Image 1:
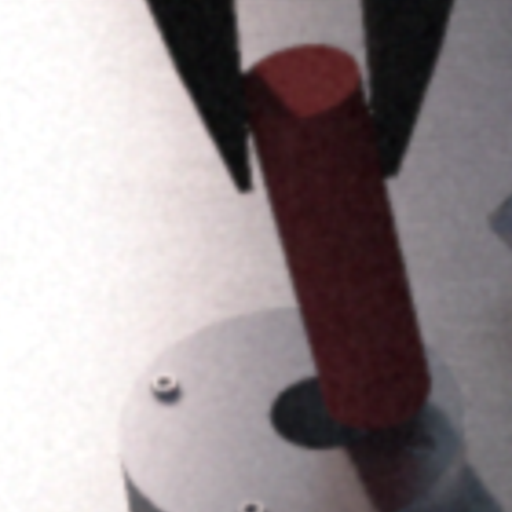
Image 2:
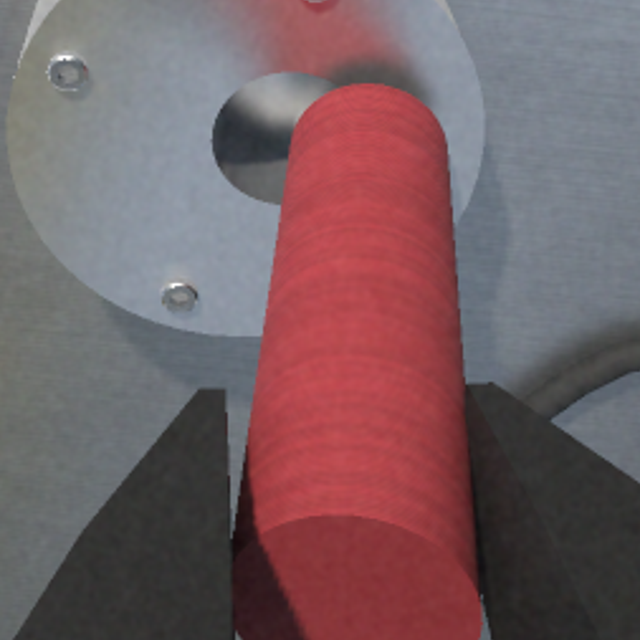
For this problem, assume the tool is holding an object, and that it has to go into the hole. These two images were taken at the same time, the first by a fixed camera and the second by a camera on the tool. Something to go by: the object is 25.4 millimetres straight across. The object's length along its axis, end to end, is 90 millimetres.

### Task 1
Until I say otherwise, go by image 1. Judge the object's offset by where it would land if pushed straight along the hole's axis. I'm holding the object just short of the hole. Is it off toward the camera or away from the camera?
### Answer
It's off away from the camera.
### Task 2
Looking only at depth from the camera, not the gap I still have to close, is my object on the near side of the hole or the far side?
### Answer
It's on the far side.
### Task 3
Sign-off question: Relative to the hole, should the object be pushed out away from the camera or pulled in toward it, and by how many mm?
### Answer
In toward the camera, 0.9 mm
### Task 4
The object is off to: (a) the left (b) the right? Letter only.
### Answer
b
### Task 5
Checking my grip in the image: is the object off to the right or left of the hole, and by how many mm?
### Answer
Right, 12.7 mm
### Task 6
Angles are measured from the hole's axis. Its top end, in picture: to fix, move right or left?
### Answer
right
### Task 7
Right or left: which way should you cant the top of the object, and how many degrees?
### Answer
Right, 8 degrees
